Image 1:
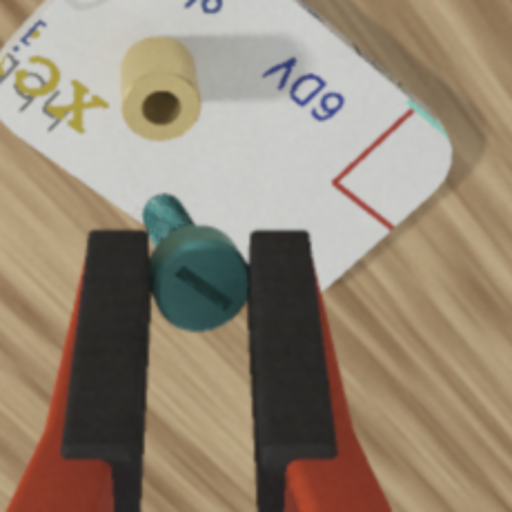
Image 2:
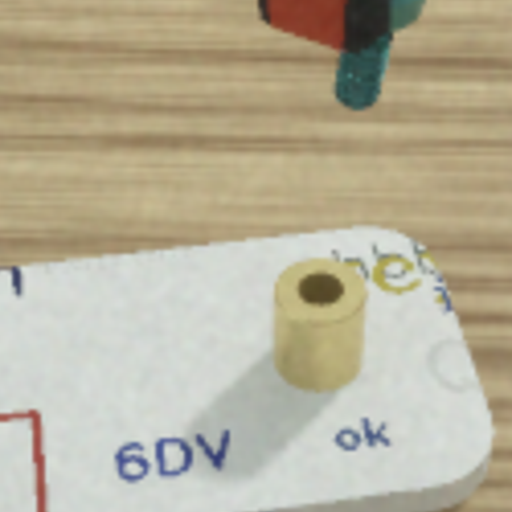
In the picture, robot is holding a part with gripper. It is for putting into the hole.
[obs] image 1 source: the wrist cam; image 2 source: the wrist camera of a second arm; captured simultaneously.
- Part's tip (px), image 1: (162, 213)
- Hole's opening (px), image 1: (161, 108)
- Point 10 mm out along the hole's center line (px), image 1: (164, 138)
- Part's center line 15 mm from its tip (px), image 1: (187, 257)
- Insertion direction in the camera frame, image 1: [-0.08, -0.42, 0.90]
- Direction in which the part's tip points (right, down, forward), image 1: [-0.23, -0.21, 0.95]
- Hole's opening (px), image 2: (320, 289)
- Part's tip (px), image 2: (356, 92)
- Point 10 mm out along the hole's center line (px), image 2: (322, 237)
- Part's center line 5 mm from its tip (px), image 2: (361, 67)
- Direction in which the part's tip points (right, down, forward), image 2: [-0.09, 0.60, 0.80]
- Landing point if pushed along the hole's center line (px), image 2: (346, 293)
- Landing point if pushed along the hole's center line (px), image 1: (151, 90)

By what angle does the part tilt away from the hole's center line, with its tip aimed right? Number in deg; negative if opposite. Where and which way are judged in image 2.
-5

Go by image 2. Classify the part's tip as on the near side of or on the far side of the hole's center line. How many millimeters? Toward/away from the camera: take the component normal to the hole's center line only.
1 mm to the near side

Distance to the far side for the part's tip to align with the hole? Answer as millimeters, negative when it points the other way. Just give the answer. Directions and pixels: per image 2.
1

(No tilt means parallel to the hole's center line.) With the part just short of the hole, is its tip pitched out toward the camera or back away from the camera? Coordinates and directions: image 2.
Back away from the camera

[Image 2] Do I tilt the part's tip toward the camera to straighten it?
Yes.
